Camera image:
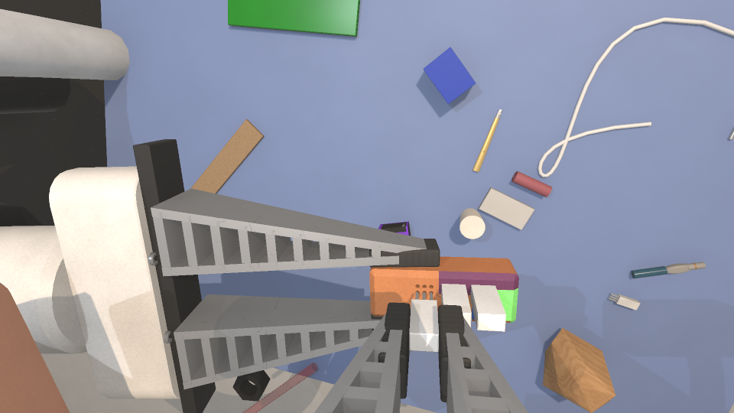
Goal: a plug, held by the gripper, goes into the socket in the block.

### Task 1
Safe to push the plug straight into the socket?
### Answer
Yes. It's lined up and straight, so guide it straight in.
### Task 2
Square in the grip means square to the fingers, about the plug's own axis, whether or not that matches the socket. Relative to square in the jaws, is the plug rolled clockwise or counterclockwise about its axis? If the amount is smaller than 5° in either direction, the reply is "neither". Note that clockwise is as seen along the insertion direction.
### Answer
neither
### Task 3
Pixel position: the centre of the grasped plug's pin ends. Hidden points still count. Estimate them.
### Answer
(423, 296)
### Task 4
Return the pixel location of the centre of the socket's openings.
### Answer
(424, 289)
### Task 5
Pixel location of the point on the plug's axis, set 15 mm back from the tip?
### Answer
(424, 318)
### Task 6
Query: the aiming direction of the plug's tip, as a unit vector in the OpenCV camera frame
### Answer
[0.14, -0.27, 0.95]
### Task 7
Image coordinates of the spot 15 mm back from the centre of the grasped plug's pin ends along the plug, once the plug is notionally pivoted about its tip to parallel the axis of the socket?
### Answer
(423, 318)
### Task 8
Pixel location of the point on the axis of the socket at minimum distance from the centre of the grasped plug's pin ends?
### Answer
(424, 296)
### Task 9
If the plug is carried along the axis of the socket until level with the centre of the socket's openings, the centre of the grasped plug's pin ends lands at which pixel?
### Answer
(424, 289)
